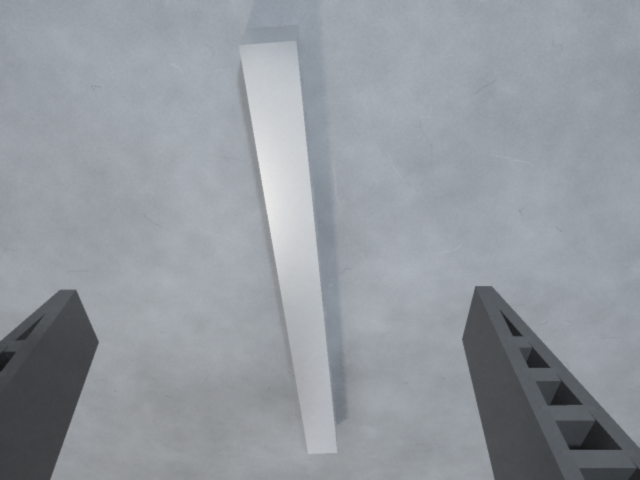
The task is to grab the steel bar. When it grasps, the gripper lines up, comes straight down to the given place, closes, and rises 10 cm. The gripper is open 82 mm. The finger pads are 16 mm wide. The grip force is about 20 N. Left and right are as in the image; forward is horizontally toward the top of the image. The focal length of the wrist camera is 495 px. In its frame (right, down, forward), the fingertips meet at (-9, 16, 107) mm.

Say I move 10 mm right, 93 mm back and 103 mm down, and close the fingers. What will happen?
It's held firmly, and lifts cleanly.

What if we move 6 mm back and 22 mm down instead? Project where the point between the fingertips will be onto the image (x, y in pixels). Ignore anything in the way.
(284, 266)

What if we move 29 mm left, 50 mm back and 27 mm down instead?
(199, 360)

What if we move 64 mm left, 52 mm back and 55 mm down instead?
(120, 303)

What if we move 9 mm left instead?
(236, 315)

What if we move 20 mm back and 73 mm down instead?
(294, 203)

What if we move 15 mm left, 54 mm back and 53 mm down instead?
(254, 310)
